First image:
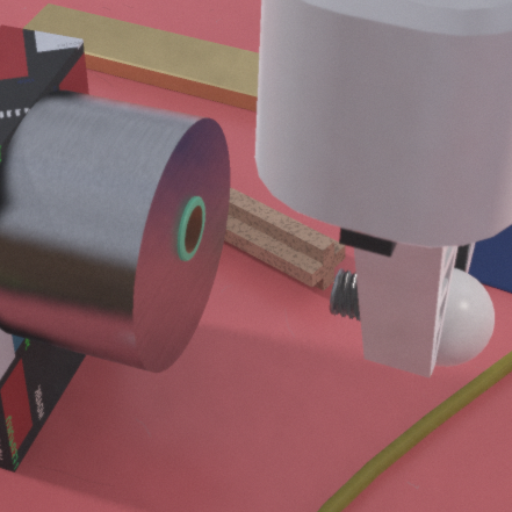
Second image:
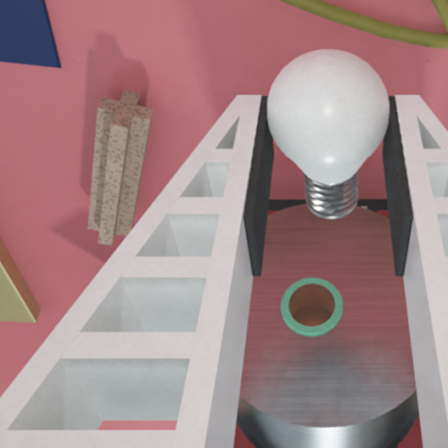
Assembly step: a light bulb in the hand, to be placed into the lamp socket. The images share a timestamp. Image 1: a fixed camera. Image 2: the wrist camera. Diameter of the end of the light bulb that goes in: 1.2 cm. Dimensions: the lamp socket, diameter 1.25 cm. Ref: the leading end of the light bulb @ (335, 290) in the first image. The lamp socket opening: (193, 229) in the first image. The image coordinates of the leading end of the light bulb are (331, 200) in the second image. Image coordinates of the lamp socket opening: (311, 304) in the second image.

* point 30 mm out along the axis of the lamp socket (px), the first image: (307, 255)
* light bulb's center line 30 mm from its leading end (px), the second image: (327, 95)
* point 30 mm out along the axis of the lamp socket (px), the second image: (309, 240)
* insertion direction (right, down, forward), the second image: [0.00, 0.71, 0.70]
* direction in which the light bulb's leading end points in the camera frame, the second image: [0.03, 0.74, 0.68]
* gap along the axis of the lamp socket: 38.6 mm
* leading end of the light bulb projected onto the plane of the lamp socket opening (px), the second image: (331, 288)
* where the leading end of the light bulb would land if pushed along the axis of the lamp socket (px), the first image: (187, 256)

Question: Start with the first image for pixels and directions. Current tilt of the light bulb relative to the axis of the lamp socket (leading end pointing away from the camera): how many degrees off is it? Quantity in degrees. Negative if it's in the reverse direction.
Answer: -3

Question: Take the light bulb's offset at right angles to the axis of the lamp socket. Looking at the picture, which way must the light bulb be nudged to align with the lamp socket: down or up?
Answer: Up

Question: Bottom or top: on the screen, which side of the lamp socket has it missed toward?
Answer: bottom

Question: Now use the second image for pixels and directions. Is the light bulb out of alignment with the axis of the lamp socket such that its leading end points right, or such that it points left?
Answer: right

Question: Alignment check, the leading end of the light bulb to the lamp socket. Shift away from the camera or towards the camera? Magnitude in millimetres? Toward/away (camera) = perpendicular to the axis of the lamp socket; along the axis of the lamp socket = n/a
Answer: towards, 4.7 mm
